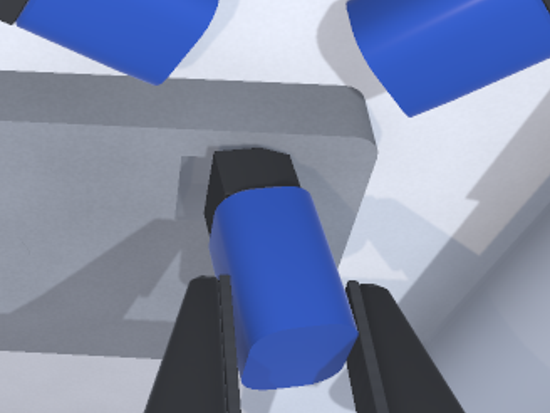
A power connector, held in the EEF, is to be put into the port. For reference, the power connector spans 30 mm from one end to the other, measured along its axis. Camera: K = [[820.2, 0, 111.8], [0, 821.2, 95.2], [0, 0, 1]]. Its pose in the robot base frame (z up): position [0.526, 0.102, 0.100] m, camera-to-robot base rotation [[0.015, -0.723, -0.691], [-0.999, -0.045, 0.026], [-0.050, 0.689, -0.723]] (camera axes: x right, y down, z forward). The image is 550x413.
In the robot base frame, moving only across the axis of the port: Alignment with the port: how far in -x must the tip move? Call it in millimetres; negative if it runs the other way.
5
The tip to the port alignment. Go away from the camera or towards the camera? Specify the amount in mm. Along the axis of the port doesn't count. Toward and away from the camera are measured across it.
4 mm away
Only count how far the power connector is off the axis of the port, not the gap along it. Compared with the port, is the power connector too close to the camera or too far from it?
Too close
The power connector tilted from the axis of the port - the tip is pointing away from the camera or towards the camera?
towards
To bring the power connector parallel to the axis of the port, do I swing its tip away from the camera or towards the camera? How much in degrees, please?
5 degrees away
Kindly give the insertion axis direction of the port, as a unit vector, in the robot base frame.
[0.00, 0.00, -1.00]
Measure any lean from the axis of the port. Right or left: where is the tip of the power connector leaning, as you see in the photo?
left
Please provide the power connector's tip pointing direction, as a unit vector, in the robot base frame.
[0.06, 0.17, -0.98]
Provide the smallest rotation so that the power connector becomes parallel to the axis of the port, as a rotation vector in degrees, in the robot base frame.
[-10, 3, 0]
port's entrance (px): (215, 190)
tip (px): (245, 179)
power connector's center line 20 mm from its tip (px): (278, 290)
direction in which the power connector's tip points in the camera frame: [-0.12, -0.73, 0.68]
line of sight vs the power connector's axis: 55 degrees
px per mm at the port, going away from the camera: 3.9
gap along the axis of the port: 1 mm
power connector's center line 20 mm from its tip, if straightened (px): (255, 286)
